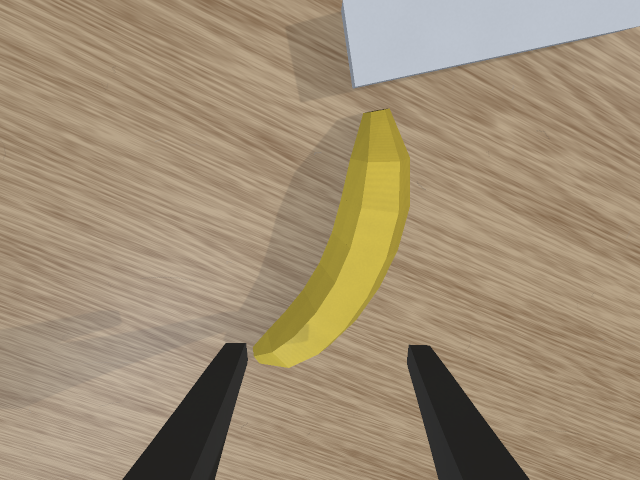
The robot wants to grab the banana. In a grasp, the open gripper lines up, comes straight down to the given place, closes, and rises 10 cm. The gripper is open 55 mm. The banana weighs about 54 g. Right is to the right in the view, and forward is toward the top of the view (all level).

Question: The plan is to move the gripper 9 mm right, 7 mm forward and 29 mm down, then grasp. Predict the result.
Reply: It slips out of the fingers as they lift.
